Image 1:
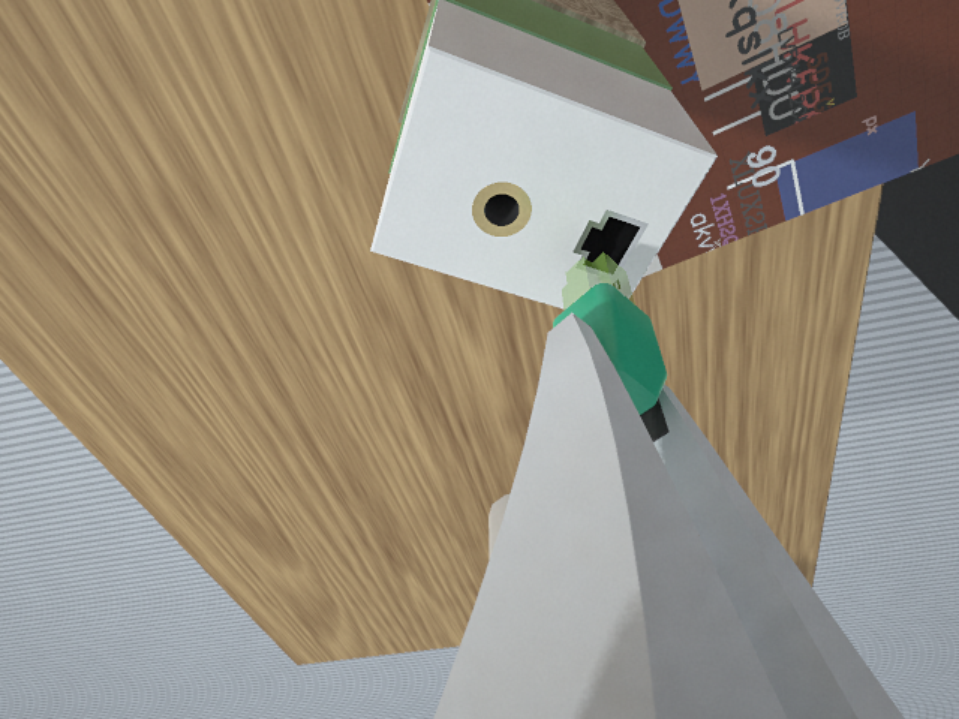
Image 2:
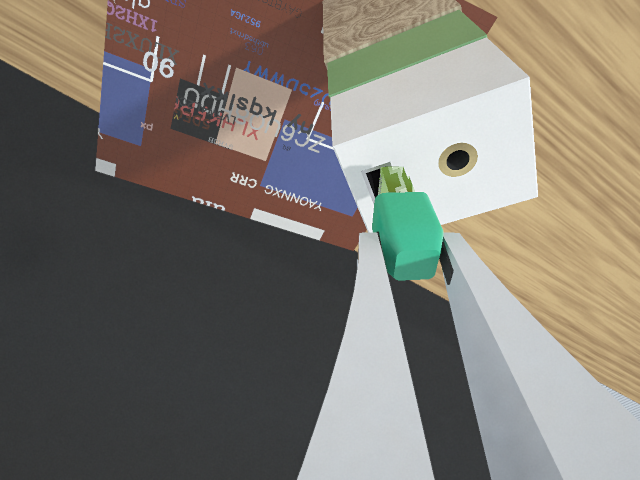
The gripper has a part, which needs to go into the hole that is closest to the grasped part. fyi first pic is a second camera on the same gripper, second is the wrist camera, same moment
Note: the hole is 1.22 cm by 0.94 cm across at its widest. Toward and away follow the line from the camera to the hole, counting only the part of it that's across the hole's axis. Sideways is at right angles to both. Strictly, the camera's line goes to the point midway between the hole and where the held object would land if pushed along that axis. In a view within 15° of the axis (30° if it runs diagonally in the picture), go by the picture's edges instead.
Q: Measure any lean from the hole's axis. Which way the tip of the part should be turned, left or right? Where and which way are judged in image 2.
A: It should be turned to the right.

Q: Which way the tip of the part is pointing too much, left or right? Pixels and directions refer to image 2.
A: It points too much to the left.

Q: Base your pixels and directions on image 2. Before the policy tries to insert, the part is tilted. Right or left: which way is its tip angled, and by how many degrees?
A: Left, 3 degrees

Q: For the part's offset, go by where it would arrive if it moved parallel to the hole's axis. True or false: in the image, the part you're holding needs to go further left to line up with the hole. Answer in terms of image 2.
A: True

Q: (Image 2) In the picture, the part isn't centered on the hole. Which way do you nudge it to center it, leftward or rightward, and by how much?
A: Leftward, 2.5 mm

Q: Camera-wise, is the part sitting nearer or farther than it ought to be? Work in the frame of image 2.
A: nearer

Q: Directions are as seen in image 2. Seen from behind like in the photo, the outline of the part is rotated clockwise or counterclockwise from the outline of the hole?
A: clockwise
